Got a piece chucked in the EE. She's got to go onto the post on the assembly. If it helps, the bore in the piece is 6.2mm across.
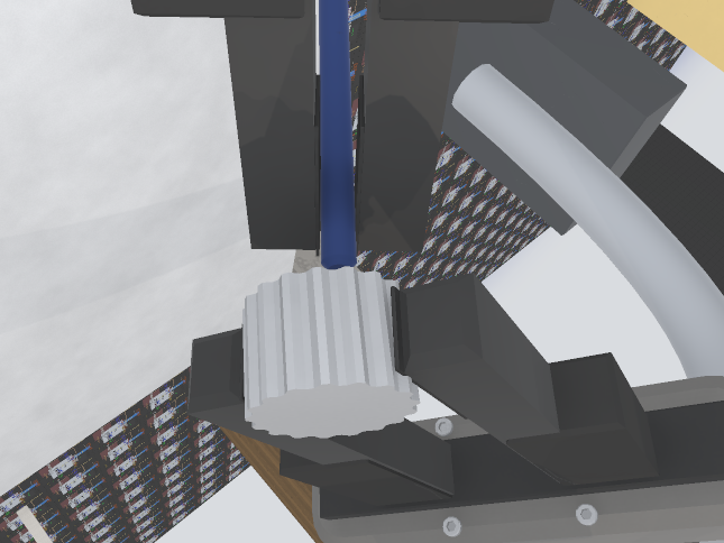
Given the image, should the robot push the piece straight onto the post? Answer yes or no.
No. Tilt the piece's back end 3.6 degrees left, pivoting on its leading end. Move the piece 2.5 mm right and 3.6 mm to the far side. Then push it straight on.
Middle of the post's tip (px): (339, 269)
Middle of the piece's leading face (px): (324, 305)
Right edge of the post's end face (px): (349, 269)
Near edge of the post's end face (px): (339, 264)
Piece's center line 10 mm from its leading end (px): (329, 366)
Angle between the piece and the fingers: 89.6 degrees
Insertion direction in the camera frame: [-0.02, -0.90, 0.44]
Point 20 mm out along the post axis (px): (341, 385)
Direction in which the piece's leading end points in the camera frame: [-0.08, -0.89, 0.46]
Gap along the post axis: 8.2 mm
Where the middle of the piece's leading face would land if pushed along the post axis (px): (323, 259)
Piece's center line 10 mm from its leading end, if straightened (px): (325, 366)
